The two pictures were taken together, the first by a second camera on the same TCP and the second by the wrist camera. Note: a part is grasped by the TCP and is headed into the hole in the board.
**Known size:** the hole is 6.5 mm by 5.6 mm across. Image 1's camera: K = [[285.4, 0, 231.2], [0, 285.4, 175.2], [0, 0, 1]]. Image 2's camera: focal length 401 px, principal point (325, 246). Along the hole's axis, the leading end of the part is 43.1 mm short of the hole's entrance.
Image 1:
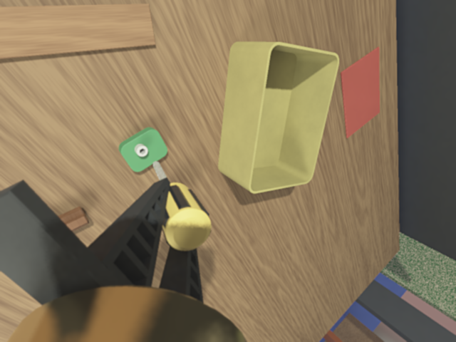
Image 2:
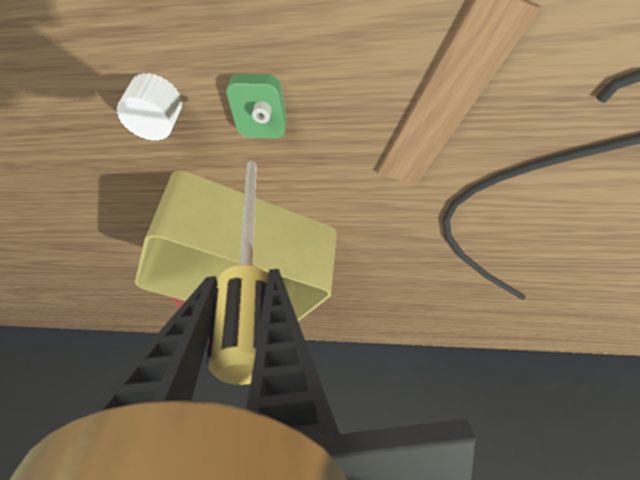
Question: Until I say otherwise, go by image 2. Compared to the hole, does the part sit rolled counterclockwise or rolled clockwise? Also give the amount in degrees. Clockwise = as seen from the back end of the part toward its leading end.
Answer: Hard to tell from this view: somewhere between 14° clockwise and 20° counterclockwise. I'd look again from closer, or from another side.
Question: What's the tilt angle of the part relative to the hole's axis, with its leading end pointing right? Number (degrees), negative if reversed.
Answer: -7
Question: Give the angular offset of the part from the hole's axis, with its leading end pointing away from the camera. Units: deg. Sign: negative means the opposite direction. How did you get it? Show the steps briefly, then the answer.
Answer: If it were straight, the part would be seen about 48° from end-on
It's seen about 36° from end-on
Its back end leans 48 - 36 = 12° toward the camera, so its leading end points away from the camera
Final answer: 12
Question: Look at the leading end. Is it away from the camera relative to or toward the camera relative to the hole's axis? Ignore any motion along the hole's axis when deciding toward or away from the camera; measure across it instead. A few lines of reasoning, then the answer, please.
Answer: Image 2: leading end at (251, 164), hole at (260, 116)
Image 1: leading end at (155, 164), hole at (142, 151)
Let g be the gap along the axis, d the offset away from image 2's camera, and s the offset to the right in image 2
s ≈ 2.3 mm
In image 2 it looks 26.8 mm out along the axis: 0.66 g + 0.75 d = 26.8
In image 1 it looks 0.2 mm across the axis (down is positive): -0.81 d - 0.59 s = 0.2
Solving: g = 42.8 mm, d = -1.9 mm
Final answer: Toward
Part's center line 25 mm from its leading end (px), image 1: (159, 172)
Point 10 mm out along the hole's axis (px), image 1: (145, 154)
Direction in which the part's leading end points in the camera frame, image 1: [-0.36, -0.29, 0.88]
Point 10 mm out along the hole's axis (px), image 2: (257, 127)
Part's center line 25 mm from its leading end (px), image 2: (250, 192)
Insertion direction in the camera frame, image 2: [0.09, -0.83, 0.55]
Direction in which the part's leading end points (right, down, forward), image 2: [-0.09, -0.74, 0.67]
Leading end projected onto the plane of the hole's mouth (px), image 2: (264, 115)
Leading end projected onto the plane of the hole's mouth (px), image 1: (140, 149)
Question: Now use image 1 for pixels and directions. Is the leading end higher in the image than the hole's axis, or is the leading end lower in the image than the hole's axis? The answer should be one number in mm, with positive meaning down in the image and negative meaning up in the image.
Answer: -2.3
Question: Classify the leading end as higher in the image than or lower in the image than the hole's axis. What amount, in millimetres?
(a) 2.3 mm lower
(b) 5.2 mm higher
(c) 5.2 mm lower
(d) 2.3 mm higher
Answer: d
